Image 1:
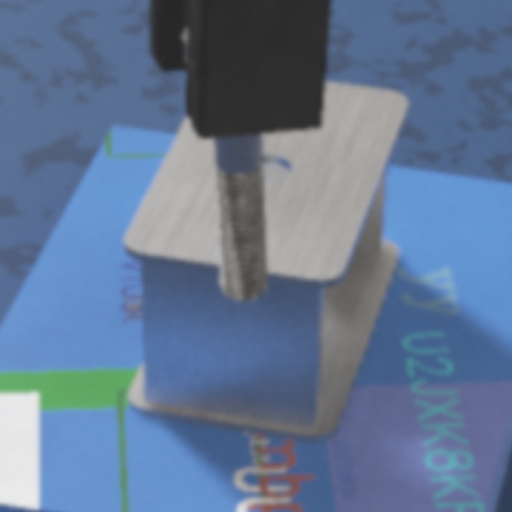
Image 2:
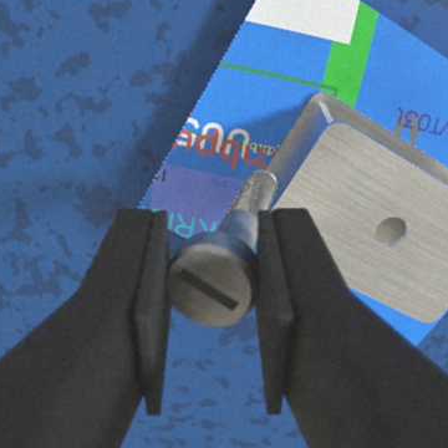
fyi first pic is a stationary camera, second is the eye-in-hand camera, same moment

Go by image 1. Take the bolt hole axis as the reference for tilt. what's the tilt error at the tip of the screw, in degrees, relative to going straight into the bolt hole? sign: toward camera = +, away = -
-10.1°
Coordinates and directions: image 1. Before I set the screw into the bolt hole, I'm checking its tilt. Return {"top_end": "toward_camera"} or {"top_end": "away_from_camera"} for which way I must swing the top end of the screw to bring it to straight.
{"top_end": "away_from_camera"}
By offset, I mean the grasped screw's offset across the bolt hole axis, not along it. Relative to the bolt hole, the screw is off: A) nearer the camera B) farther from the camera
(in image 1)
A
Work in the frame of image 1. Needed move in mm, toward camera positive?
-38 mm
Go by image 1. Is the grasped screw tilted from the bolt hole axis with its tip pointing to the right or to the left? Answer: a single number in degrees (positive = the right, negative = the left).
2.0
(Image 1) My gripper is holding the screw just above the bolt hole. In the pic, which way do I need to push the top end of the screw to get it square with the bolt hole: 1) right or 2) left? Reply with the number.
1
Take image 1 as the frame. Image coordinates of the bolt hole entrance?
x=266, y=168
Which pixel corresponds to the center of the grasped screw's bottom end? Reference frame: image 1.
x=244, y=286
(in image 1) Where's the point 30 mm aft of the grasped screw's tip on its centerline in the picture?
x=238, y=153
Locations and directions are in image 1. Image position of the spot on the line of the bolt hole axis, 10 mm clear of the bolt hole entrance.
x=267, y=120
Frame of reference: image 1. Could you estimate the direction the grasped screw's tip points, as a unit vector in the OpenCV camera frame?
[0.00, 0.65, 0.76]
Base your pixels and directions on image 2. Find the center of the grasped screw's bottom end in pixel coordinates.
x=262, y=184
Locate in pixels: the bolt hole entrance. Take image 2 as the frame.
x=391, y=231
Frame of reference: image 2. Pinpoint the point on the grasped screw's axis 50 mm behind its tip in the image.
x=215, y=275
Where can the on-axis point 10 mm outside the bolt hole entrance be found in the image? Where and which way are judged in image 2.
x=400, y=250
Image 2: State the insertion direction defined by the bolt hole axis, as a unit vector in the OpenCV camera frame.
[0.09, -0.28, 0.96]
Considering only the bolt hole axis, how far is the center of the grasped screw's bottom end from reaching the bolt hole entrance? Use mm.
1 mm
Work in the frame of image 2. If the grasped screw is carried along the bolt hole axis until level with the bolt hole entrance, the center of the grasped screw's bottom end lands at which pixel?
x=262, y=182
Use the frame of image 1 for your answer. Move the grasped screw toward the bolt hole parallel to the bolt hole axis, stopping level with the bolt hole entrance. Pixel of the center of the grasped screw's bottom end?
x=244, y=289
